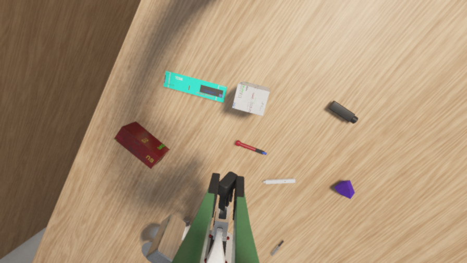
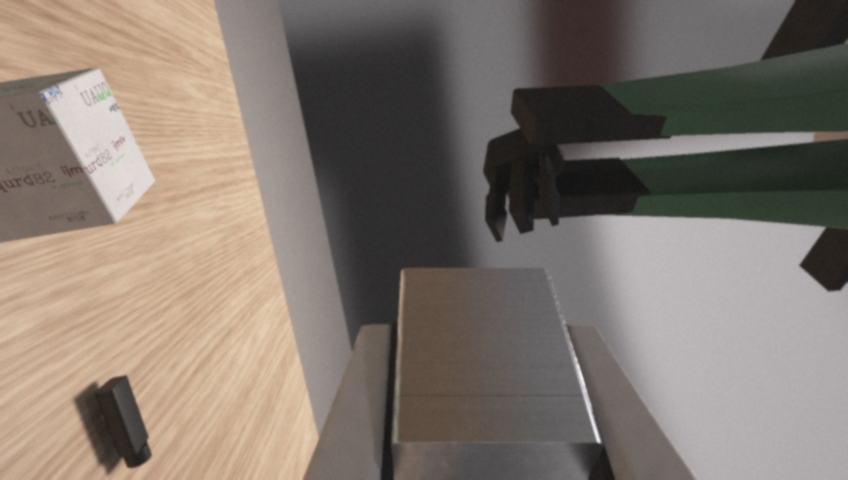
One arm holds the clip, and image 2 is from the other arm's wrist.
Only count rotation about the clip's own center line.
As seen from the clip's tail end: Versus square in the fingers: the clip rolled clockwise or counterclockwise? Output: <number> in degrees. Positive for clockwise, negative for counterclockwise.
29
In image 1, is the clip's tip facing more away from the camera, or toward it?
away
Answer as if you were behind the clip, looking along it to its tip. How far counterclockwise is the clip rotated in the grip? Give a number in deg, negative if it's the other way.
-29
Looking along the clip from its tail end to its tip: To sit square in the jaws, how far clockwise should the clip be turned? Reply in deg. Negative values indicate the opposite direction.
-29
